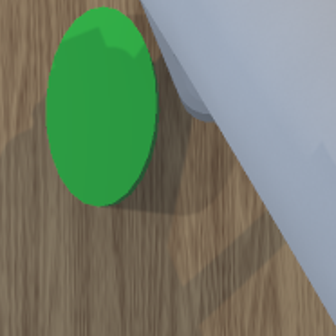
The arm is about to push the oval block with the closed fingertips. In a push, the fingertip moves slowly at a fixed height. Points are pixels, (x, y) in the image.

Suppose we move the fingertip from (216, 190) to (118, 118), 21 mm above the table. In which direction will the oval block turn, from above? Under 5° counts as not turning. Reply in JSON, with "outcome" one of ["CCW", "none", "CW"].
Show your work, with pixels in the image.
In the image, it goes mostly left.
The center of mass is at (104, 107).
The push's line passes through the center of mass.
Pushing left, through the center of mass, slides it with almost no turn.
Answer: {"outcome": "none"}
